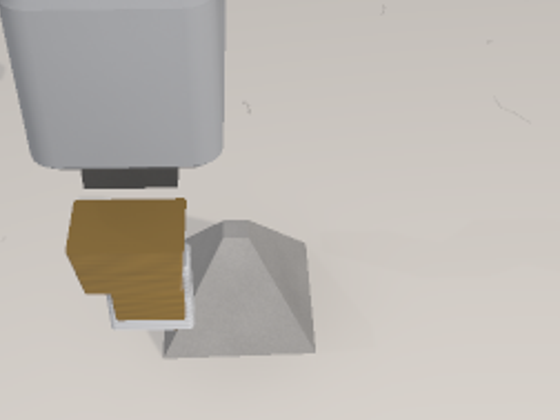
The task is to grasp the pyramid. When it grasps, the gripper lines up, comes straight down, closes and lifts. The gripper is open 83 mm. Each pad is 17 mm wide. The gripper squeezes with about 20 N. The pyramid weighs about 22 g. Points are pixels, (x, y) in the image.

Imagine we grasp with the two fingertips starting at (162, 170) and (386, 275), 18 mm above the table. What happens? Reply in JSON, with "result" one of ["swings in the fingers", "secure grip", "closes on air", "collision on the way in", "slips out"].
{"result": "slips out"}
